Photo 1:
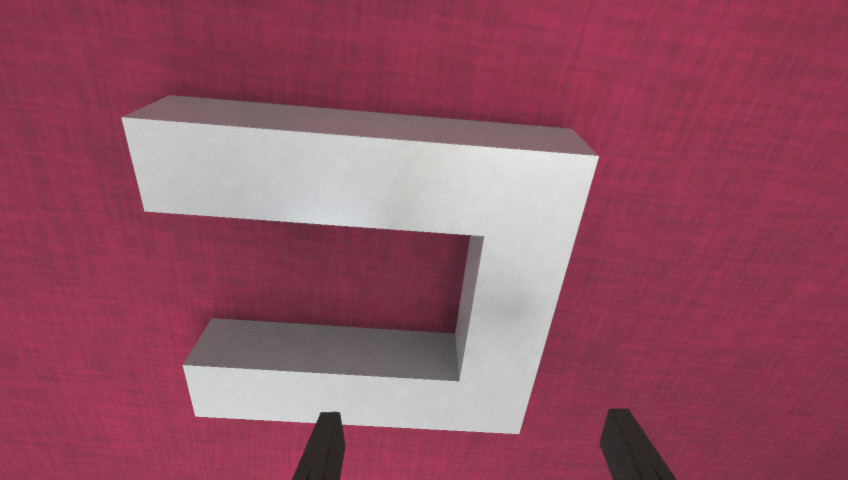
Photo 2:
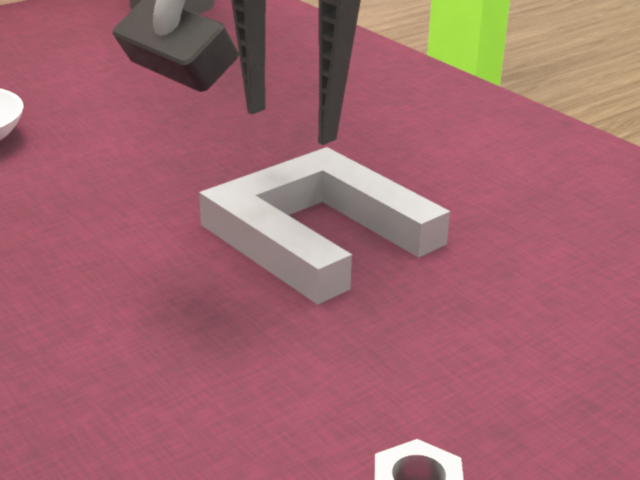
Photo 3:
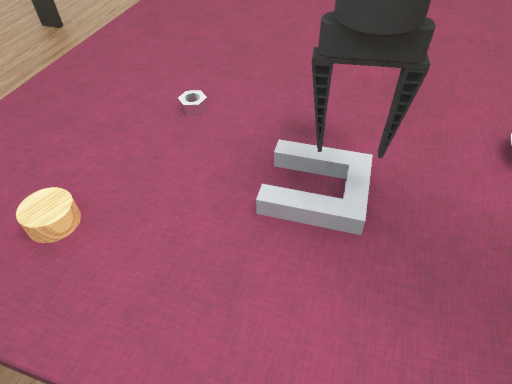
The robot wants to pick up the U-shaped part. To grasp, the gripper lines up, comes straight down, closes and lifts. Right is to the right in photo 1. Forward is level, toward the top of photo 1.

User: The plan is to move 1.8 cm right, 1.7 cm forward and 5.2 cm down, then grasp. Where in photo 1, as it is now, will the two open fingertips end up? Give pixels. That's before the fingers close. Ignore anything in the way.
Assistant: [420, 248] and [613, 245]

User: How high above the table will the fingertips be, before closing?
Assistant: 1.5 cm

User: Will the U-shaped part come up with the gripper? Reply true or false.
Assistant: true
